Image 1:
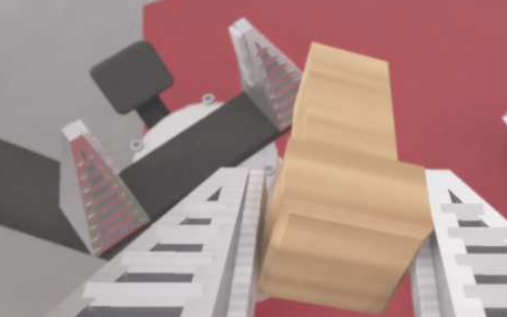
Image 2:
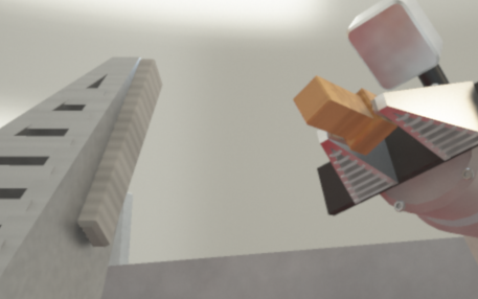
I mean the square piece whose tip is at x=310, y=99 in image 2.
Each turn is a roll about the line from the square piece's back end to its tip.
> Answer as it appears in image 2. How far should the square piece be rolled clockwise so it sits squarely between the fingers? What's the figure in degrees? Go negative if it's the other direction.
15
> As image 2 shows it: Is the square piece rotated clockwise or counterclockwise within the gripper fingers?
counterclockwise
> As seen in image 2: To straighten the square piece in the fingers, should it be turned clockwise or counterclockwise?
clockwise
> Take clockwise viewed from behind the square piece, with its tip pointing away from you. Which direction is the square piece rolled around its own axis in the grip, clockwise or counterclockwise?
clockwise
